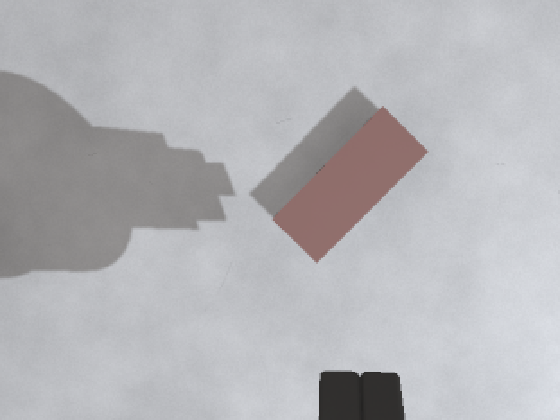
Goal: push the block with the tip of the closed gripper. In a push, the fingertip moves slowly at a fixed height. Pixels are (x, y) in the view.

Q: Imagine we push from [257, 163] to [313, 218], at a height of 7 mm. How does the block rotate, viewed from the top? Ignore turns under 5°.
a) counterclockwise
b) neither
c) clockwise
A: a
